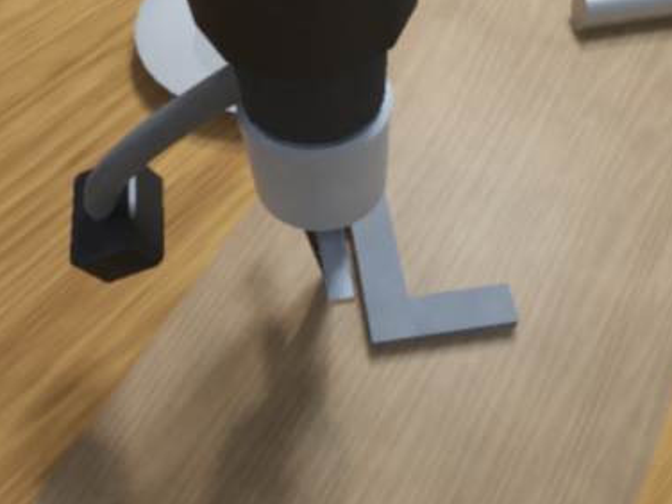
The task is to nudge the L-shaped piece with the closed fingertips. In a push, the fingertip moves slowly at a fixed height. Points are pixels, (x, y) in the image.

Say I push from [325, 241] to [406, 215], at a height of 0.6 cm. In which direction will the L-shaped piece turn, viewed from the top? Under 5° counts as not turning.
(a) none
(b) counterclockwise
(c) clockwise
c
